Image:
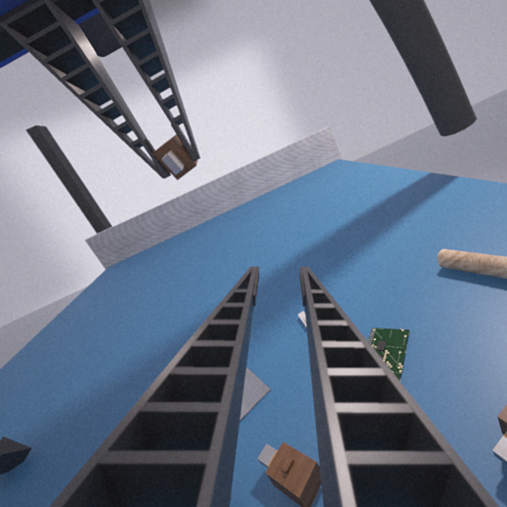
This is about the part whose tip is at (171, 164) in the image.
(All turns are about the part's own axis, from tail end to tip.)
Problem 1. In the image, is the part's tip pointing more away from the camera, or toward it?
Toward
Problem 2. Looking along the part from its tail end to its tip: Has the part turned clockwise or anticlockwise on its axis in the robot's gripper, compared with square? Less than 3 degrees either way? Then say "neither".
Clockwise
